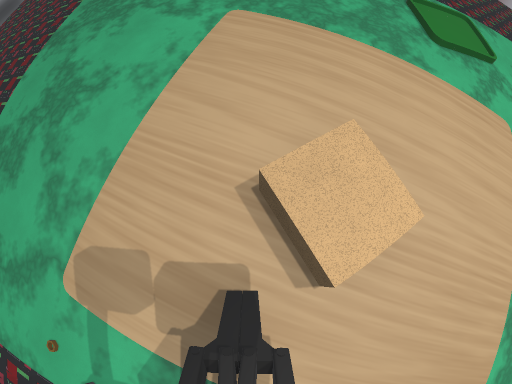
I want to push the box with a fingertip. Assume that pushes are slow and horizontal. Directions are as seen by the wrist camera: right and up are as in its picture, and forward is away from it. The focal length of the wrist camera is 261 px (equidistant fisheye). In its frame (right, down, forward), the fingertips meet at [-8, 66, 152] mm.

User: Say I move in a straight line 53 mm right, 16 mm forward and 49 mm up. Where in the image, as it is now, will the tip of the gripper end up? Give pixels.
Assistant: [323, 217]

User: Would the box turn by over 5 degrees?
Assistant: No

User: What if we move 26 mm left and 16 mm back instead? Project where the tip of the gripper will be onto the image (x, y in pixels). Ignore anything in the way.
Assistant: [195, 307]

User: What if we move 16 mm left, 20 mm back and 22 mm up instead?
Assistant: [211, 274]

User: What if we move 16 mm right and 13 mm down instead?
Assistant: [268, 316]

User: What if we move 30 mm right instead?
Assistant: [290, 297]

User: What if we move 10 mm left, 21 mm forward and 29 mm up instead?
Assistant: [229, 246]
